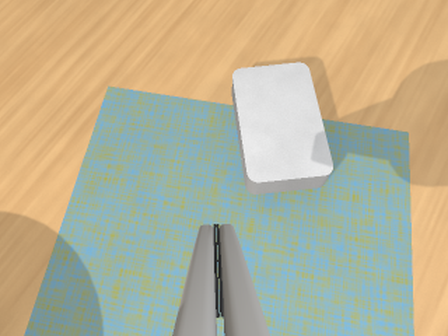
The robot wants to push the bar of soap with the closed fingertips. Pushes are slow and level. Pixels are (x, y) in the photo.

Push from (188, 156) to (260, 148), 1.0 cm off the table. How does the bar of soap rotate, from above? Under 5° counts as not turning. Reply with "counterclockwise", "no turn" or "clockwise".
counterclockwise
